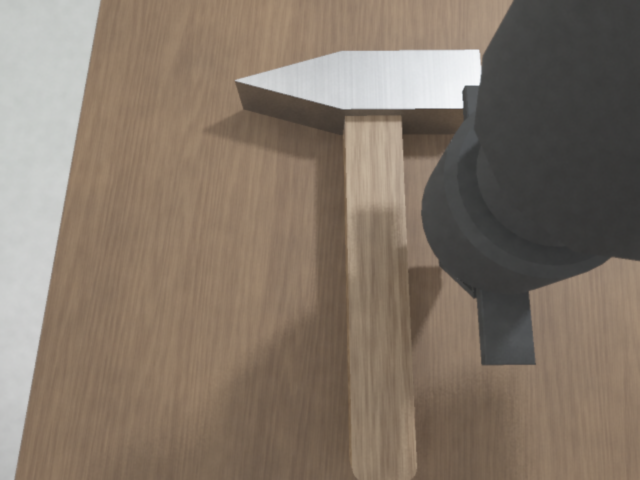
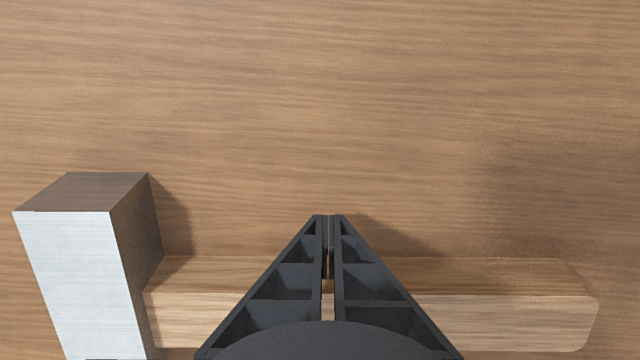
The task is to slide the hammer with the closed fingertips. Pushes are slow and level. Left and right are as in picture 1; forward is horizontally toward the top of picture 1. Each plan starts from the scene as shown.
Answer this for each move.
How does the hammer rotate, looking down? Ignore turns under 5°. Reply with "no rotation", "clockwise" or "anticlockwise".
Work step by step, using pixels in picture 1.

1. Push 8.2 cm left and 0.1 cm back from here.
Center of mass: [378, 110]
Path: [451, 254] to [285, 256]
Looking along the push, its line passes 7.8 cm left of the center of mass.
Pushing on the left turns it clockwise.
Answer: clockwise

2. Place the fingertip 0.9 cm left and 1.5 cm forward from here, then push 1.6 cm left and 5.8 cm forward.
Center of mass: [378, 110]
Path: [432, 224] to [396, 118]
Looking along the push, its line passes 0.7 cm right of the center of mass.
The fingertip meets that side 75° from head-on, so it slides along it, and the force ends up near the center of mass.
Answer: no rotation
